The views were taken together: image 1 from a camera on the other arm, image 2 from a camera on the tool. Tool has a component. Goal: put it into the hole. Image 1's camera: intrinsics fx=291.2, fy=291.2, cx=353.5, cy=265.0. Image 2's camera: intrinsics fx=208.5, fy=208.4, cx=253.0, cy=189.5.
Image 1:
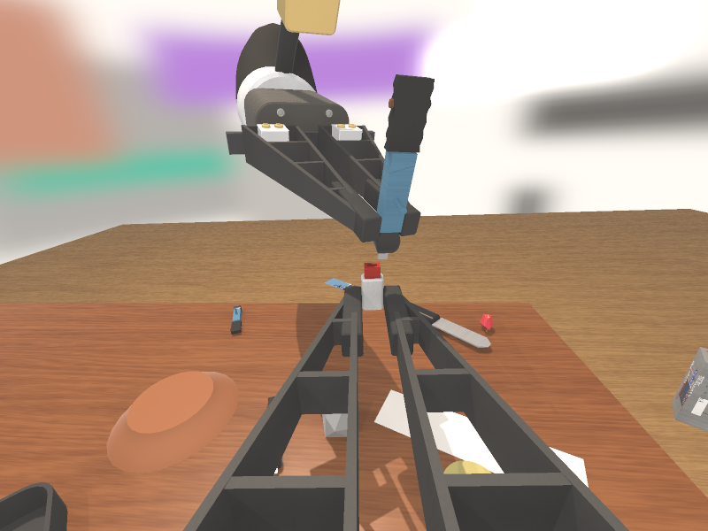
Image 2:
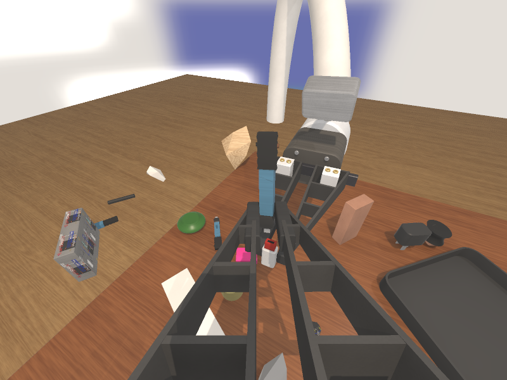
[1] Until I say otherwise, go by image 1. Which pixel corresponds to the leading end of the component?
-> (382, 258)

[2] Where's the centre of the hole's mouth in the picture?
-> (372, 265)

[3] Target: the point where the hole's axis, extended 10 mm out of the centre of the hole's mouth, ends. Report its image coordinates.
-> (372, 245)

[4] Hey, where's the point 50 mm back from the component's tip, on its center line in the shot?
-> (403, 143)

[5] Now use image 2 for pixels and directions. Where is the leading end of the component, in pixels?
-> (267, 232)

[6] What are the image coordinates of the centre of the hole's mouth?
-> (270, 241)

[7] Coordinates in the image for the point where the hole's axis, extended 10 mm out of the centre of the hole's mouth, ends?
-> (271, 231)

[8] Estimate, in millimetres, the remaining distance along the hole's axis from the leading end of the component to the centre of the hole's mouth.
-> 5.0 mm

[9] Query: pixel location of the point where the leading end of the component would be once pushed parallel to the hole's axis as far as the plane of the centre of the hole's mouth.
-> (266, 236)

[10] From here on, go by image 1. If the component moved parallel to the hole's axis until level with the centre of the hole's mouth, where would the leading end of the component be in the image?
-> (382, 267)

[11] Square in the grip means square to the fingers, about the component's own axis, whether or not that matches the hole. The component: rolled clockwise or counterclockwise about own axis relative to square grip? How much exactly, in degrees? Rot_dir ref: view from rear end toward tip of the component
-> Hard to tell from this view: probably between 27° clockwise and 21° counterclockwise. I'd look again from closer, or from another side.

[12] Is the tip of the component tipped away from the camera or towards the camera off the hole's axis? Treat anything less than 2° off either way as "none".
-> Away

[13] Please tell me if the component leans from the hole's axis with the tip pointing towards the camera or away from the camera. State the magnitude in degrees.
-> Away, 8°

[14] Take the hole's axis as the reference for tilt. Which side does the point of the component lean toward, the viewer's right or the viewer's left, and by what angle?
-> The viewer's left, 8°

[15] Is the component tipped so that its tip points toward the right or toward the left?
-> Its tip points toward the left.

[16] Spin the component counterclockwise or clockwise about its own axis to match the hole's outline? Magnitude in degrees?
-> Unclear from this view: somewhere between 42° clockwise and 6° counterclockwise. A closer look or another angle would help.

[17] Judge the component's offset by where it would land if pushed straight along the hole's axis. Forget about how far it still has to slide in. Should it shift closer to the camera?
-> No

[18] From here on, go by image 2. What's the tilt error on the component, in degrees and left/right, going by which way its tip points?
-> 4° right
